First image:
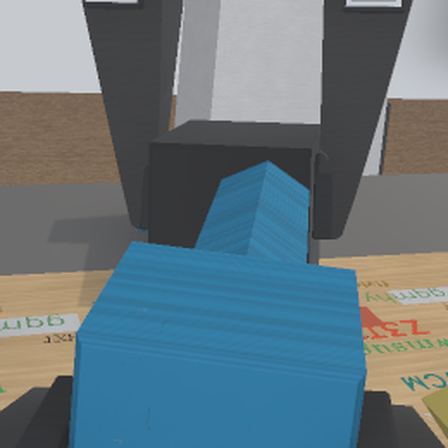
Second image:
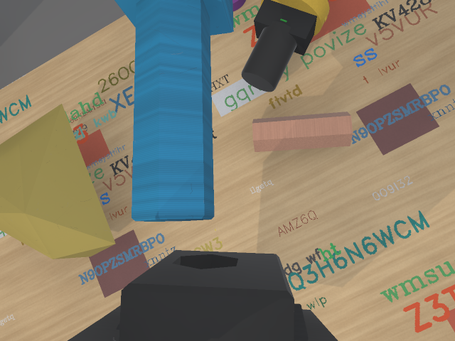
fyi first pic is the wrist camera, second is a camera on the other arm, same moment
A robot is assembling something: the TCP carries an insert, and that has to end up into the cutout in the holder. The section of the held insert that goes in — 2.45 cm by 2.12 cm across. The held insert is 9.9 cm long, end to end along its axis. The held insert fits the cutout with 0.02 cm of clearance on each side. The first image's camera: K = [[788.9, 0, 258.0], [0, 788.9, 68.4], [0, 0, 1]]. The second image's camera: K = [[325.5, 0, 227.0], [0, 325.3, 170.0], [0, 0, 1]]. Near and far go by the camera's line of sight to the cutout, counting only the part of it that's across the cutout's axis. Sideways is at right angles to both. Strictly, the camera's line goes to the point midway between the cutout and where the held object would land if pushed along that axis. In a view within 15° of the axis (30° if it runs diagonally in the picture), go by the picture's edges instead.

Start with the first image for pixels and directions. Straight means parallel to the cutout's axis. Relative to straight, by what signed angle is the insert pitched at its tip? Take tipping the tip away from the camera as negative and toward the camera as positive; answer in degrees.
+4.0°

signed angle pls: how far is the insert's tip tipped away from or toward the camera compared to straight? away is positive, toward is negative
-4.0°

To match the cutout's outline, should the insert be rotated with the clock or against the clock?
against

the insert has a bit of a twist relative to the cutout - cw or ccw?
cw

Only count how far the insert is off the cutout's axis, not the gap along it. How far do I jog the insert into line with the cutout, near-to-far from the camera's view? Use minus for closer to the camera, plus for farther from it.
+20.9 mm

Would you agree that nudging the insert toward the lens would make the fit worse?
Yes
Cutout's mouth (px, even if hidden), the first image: [243, 267]
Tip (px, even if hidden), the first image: [263, 207]
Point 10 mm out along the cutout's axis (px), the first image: [237, 279]
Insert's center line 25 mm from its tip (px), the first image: [254, 247]
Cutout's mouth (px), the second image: [206, 260]
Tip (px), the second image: [174, 220]
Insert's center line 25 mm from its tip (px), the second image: [174, 138]
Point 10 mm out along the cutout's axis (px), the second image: [207, 232]
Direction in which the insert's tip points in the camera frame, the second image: [0.03, 0.98, -0.18]
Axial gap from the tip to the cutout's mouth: 15.6 mm
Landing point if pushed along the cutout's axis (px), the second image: [172, 274]
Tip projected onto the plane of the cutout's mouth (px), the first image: [270, 194]
